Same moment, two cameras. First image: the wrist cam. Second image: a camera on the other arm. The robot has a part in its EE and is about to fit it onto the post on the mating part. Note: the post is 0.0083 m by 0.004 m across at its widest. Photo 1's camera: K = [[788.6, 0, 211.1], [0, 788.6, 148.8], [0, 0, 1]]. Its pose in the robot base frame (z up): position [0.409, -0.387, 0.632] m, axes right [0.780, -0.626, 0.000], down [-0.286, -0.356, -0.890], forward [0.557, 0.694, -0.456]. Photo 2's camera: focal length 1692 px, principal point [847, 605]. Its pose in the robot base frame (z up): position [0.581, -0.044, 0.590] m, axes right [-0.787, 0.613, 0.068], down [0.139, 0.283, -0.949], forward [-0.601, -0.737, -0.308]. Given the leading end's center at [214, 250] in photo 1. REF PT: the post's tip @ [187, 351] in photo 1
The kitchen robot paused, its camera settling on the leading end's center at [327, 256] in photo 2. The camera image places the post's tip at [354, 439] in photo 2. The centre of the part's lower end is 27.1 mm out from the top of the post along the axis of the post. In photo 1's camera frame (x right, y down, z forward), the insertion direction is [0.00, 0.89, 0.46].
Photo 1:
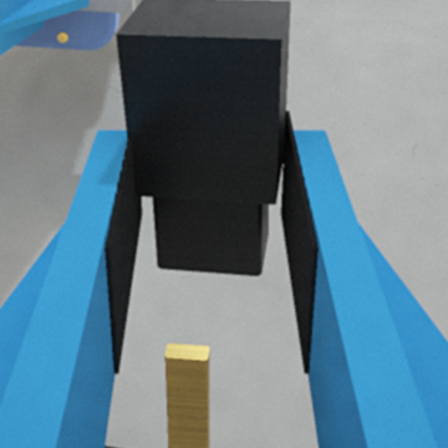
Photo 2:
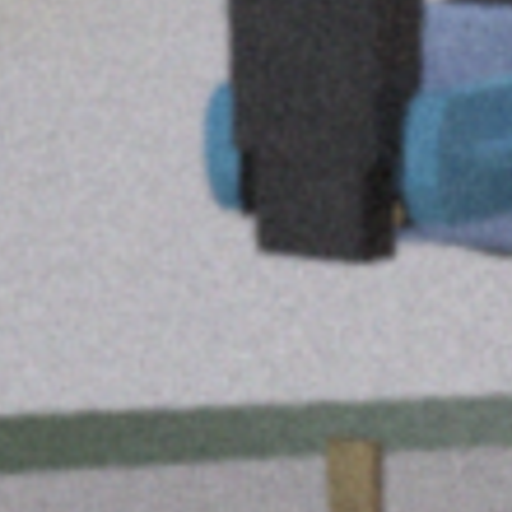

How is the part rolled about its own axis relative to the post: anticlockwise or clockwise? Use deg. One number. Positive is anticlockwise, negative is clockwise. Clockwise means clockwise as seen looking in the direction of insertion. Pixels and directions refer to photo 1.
-3
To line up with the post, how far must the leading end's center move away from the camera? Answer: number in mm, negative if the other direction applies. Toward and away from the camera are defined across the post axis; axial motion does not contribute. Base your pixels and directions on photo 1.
5.4
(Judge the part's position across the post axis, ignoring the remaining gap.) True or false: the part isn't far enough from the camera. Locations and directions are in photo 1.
True
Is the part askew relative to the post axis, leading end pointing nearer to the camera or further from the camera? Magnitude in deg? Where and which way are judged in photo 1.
further, 1 degree
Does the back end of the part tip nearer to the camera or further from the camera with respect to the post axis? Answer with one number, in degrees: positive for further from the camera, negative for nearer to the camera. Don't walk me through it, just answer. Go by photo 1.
-1
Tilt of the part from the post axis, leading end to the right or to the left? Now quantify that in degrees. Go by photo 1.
right, 1 degree
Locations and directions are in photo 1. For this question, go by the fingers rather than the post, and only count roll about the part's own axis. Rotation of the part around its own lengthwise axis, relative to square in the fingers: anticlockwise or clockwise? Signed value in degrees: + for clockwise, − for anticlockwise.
9
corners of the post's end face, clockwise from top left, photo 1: [167, 343], [209, 346], [207, 360], [164, 357]
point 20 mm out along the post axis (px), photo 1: [185, 266]
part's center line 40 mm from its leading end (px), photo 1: [207, 26]
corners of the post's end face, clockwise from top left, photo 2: [323, 439], [334, 434], [385, 438], [375, 444]
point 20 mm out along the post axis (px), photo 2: [351, 310]
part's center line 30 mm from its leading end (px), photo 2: [328, 51]
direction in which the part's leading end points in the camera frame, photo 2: [-0.09, 0.95, 0.29]
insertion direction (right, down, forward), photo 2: [-0.07, 0.95, 0.31]
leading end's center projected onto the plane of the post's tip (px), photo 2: [331, 429]
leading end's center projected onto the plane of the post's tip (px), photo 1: [214, 371]
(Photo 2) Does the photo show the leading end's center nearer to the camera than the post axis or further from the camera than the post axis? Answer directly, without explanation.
further
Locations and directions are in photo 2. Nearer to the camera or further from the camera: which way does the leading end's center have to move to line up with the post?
nearer
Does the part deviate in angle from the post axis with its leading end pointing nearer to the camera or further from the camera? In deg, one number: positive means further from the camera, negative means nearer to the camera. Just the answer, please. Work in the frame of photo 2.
0
